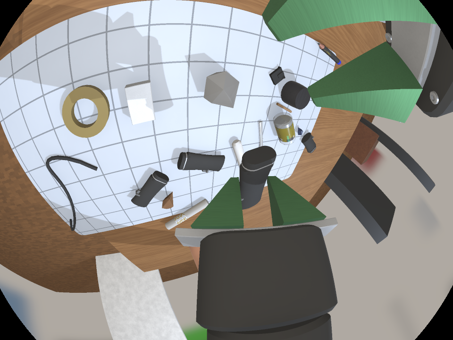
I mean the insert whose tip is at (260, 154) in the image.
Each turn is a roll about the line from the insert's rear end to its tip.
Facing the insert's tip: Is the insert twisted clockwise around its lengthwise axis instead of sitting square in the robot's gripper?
No
